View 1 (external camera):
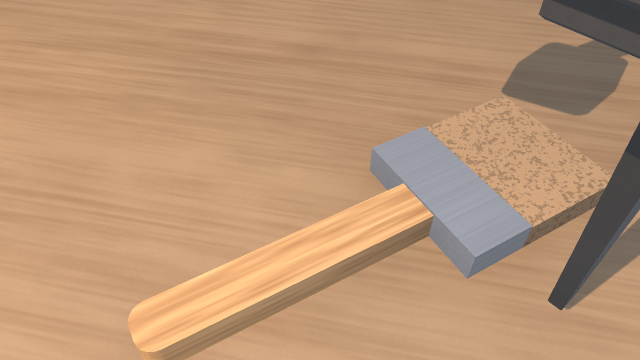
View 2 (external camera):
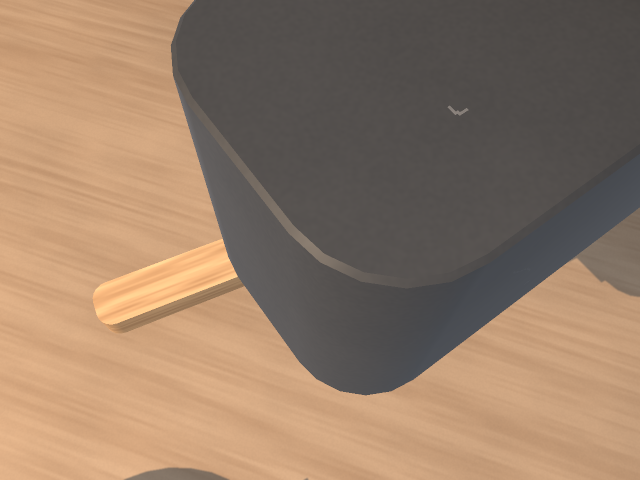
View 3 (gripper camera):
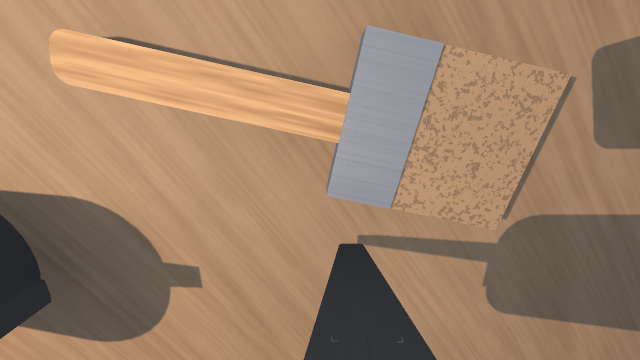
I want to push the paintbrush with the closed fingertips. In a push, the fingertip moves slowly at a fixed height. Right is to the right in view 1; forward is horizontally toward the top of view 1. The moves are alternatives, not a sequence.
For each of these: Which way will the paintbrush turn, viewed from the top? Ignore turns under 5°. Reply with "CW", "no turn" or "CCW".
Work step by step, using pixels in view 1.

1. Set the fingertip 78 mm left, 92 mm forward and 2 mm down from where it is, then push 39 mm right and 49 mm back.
Center of mass: (426, 204)
Path: (317, 116) to (420, 199)
The line of the push goes through the center of mass.
That leaves almost no lever to turn it.
Answer: no turn

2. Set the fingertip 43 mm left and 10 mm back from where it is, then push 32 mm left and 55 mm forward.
Center of mass: (426, 204)
Path: (430, 325) to (325, 191)
Looking along the push, its line passes 31 mm left of the center of mass.
Pushing on the left turns it clockwise.
Answer: CW

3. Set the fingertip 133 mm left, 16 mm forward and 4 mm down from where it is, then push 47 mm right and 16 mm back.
Center of mass: (426, 204)
Path: (155, 262) to (290, 303)
Looking along the push, its line passes 54 mm right of the center of mass.
Pushing on the right turns it counterclockwise.
Answer: CCW
